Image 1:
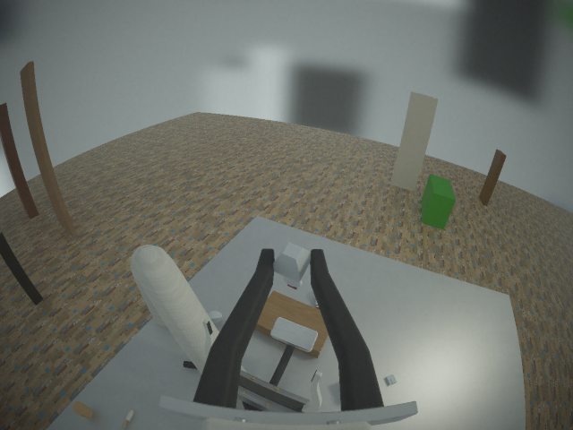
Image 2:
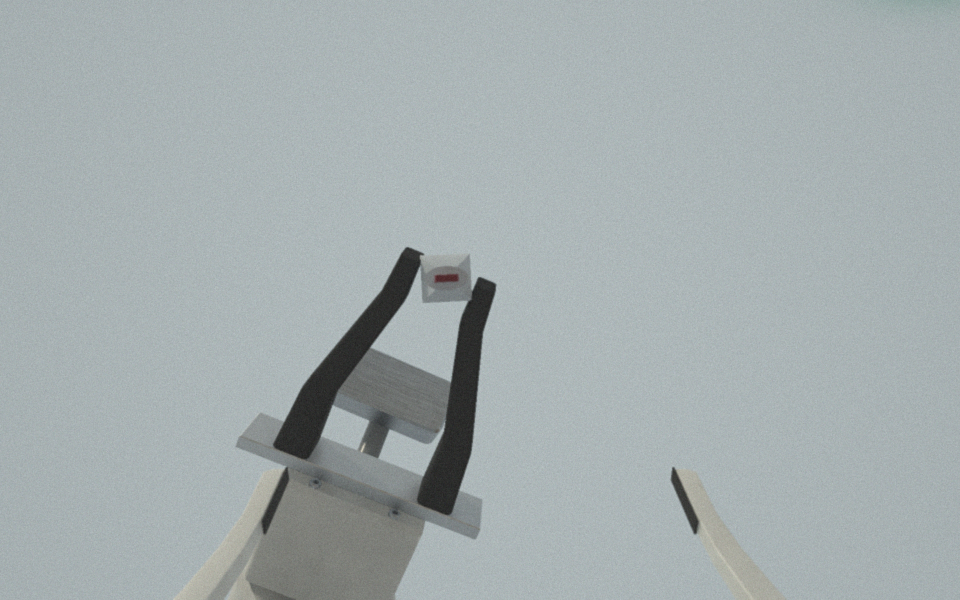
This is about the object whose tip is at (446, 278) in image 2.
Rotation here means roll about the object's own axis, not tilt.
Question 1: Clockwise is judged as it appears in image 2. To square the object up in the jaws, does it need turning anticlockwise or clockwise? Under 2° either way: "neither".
clockwise
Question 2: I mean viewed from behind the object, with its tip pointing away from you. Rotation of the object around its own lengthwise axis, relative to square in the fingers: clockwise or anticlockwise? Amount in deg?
clockwise, 25°
